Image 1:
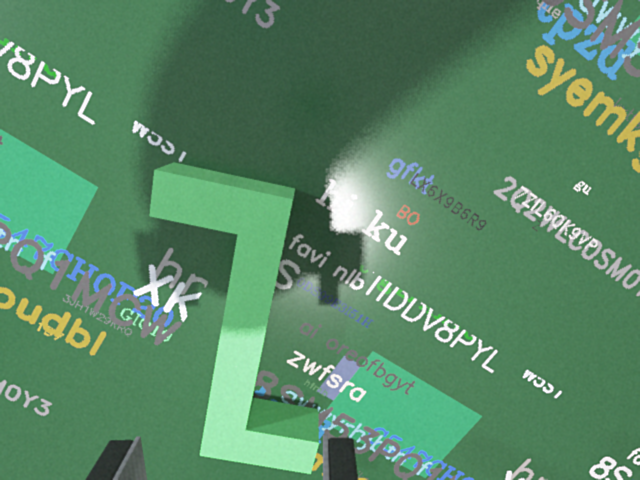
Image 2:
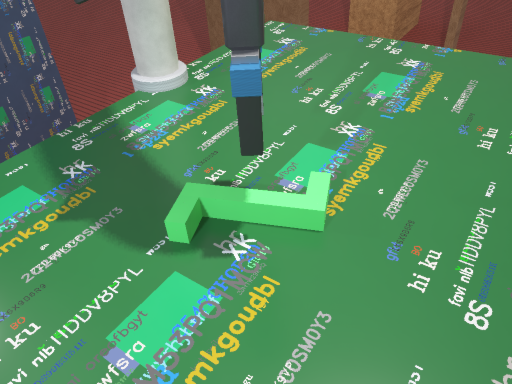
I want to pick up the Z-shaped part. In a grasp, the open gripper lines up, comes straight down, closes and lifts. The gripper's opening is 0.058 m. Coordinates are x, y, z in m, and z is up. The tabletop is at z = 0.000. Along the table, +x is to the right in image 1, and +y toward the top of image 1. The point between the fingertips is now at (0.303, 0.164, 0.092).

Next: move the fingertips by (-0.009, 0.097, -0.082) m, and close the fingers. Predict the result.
The fingers miss it, and close on air.
